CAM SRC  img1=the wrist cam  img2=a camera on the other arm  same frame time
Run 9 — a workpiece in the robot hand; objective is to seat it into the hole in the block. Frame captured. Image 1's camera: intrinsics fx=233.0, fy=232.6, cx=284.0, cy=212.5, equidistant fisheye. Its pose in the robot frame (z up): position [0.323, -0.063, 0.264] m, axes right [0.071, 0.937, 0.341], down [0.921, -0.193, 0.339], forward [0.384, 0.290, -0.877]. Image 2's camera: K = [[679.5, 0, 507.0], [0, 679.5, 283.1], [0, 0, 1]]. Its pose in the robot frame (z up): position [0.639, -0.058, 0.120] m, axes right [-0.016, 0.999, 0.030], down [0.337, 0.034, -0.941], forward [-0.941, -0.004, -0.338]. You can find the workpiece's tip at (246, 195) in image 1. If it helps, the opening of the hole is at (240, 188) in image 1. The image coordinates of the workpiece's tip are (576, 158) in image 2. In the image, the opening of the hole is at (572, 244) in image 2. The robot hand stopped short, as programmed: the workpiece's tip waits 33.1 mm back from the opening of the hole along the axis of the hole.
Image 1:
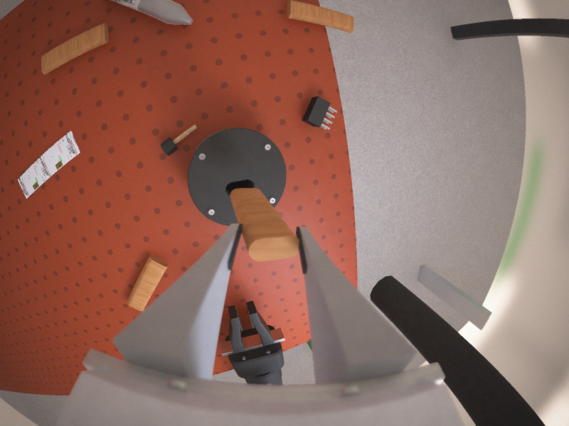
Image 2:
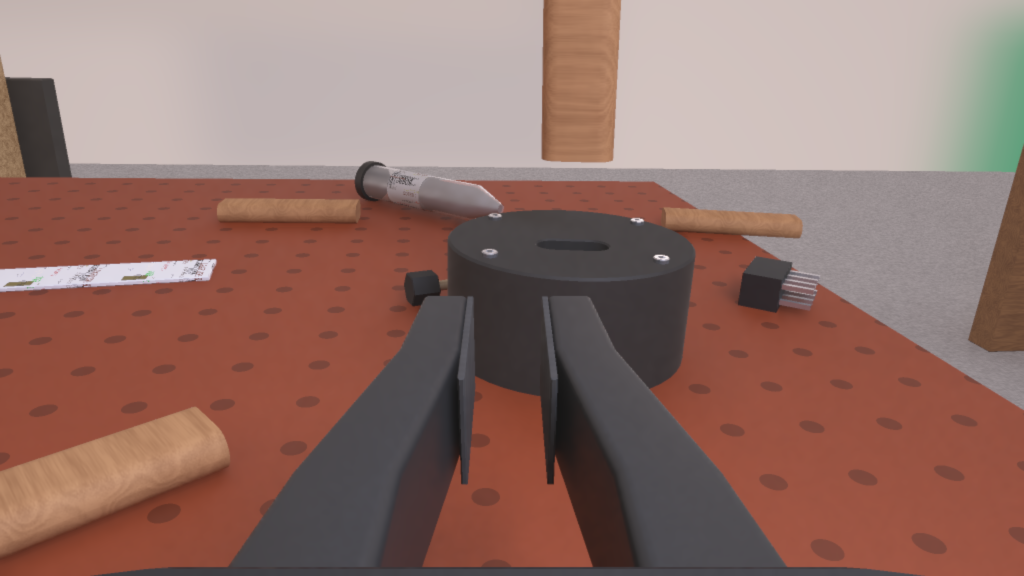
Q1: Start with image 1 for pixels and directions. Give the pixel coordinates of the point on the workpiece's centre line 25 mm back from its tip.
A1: (251, 205)
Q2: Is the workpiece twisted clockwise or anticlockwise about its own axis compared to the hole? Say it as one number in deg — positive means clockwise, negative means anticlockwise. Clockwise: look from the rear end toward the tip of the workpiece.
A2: +8
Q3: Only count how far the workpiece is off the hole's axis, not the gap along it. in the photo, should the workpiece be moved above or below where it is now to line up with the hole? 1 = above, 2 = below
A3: 2
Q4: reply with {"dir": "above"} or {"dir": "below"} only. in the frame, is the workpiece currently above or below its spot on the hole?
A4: {"dir": "above"}
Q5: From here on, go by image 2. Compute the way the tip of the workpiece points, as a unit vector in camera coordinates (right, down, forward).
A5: [0.00, 0.93, 0.36]
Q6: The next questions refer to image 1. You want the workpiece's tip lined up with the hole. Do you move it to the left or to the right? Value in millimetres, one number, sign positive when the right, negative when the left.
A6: 0
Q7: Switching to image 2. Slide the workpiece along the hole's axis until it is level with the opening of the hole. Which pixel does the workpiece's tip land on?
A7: (571, 243)
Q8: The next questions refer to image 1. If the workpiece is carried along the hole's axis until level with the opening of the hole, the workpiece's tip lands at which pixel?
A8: (239, 186)
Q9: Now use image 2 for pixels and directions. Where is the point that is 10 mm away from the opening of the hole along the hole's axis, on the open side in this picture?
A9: (574, 219)
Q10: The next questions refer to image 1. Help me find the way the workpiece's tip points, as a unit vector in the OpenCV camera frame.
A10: [-0.31, -0.36, 0.88]
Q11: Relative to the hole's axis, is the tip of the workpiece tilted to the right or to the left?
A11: right
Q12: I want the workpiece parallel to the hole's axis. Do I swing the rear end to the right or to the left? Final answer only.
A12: right
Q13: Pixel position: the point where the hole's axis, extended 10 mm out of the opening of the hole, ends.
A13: (242, 190)
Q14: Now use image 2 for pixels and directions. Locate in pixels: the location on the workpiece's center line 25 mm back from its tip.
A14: (579, 90)
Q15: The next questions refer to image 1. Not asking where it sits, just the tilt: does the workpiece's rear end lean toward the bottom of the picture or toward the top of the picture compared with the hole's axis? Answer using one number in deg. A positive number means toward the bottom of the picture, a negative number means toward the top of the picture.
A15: +1
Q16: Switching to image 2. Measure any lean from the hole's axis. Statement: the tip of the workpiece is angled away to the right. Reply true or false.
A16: true
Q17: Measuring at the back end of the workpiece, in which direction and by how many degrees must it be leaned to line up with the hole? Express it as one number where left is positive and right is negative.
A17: -2°
